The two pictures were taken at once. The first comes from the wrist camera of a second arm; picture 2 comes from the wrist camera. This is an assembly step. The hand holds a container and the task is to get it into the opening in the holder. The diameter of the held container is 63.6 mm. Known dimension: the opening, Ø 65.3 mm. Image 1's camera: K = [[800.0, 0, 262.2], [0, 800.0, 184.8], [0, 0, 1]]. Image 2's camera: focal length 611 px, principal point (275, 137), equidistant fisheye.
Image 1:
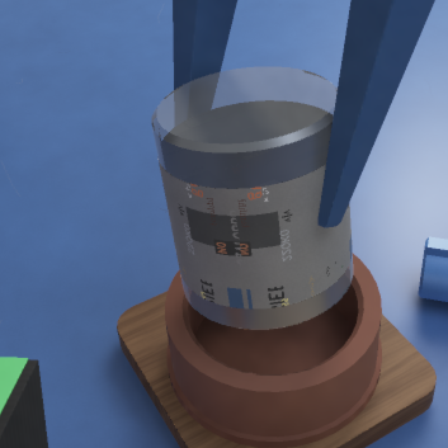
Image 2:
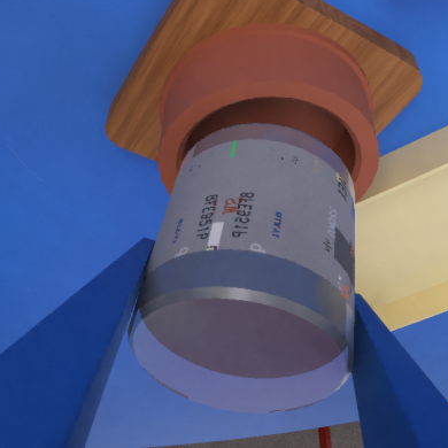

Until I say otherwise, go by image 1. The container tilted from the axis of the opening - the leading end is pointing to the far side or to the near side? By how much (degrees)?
10° to the near side
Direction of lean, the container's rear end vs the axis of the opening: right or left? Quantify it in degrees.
4° left
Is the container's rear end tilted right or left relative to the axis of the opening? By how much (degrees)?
4° left
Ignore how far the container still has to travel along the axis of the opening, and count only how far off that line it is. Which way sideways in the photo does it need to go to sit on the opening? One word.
right
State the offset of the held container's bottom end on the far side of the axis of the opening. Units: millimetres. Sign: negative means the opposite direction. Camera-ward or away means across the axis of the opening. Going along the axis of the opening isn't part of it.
1.1
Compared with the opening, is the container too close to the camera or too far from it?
Too far
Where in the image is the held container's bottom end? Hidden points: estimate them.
(268, 277)
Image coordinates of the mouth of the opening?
(272, 301)
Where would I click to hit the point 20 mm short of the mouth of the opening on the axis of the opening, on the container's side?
(271, 264)
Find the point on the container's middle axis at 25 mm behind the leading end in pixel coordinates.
(261, 221)
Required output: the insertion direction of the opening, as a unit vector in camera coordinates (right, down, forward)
[0.03, 0.77, 0.64]
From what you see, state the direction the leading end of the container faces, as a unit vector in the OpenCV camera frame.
[0.10, 0.86, 0.50]
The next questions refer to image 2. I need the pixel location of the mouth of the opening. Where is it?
(269, 168)
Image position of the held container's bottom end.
(265, 192)
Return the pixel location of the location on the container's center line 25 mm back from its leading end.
(257, 242)
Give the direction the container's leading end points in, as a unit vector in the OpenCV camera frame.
[0.10, -0.60, 0.80]
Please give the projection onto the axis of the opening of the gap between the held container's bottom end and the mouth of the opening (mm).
12.2
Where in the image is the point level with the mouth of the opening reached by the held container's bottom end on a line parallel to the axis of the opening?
(264, 167)
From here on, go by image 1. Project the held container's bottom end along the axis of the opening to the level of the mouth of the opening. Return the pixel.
(269, 299)
